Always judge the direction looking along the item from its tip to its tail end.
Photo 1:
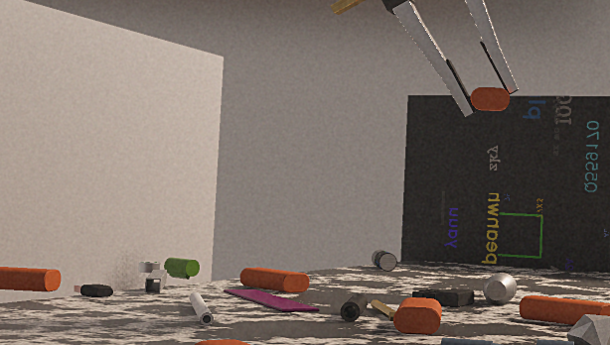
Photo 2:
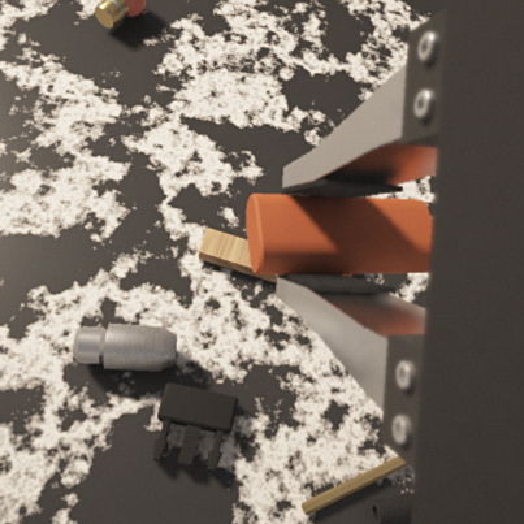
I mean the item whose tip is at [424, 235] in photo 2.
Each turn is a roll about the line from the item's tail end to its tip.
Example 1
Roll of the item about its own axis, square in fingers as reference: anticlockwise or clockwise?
Clockwise
